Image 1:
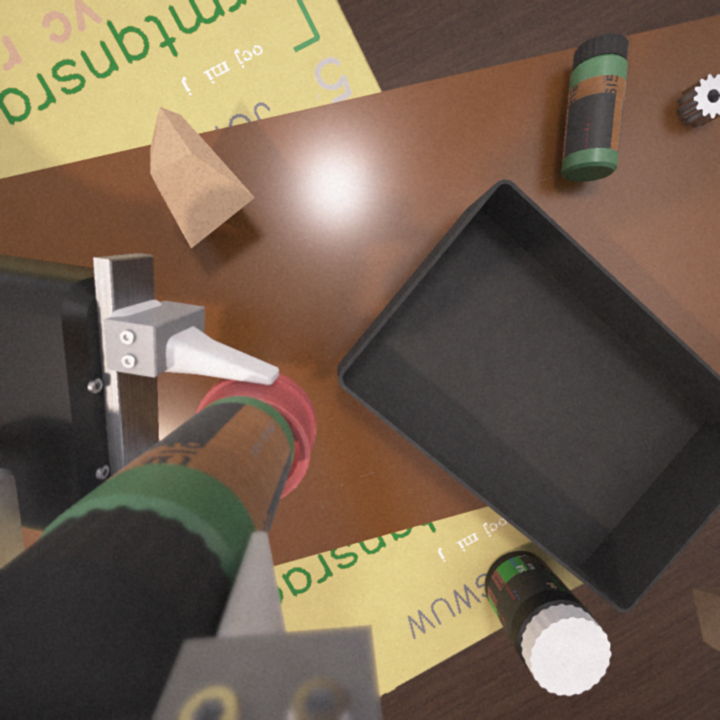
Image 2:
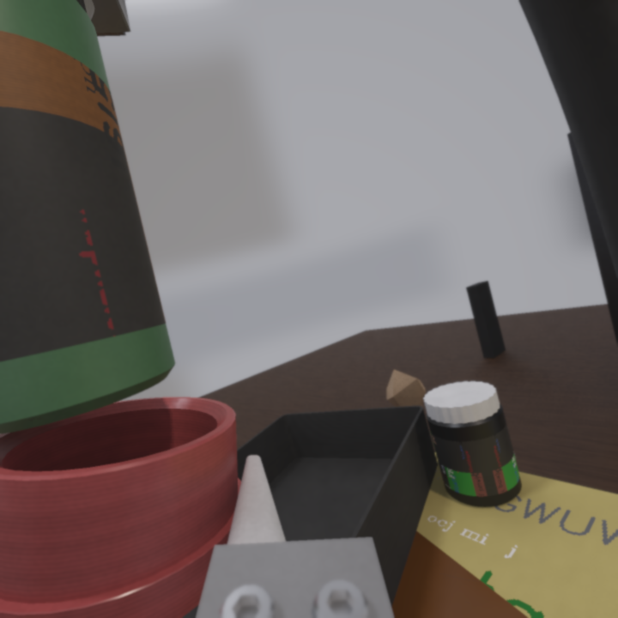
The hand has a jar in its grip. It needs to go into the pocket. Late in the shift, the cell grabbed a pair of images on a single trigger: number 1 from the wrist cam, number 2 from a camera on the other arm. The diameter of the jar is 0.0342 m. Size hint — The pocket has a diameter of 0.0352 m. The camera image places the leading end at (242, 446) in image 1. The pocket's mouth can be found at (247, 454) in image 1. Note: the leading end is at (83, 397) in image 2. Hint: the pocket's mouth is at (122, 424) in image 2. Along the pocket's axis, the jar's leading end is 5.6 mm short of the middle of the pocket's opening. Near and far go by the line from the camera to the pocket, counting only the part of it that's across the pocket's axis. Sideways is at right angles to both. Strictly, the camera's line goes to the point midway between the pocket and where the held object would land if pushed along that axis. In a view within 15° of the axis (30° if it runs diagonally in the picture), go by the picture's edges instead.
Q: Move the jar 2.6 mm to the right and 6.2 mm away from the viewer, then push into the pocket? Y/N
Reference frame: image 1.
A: No. Tilt the jar's rear end 6° to the right and 9° away from the viewer, pivoting on its leading end. Then make that move, and push it straight in.
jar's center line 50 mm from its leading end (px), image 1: (180, 532)
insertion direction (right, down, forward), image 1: [-0.07, -0.32, 0.95]
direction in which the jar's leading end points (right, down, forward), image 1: [-0.03, -0.14, 0.99]
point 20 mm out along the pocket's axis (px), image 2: (119, 320)
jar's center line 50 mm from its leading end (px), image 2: (14, 131)
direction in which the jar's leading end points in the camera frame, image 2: [0.21, 0.98, 0.07]
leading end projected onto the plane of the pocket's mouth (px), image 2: (84, 427)
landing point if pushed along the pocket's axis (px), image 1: (245, 437)
